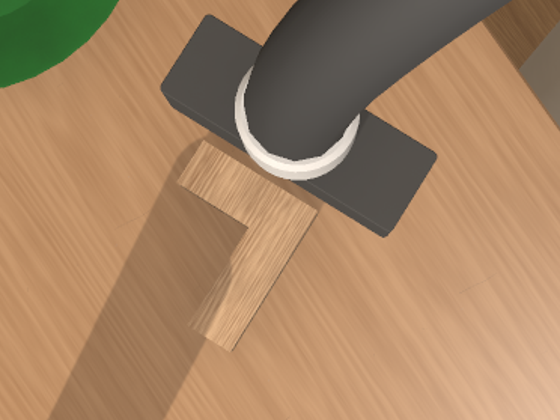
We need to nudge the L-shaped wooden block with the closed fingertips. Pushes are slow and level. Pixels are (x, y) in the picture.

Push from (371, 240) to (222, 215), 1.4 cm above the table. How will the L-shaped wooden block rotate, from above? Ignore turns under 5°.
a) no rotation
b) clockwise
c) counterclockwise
c
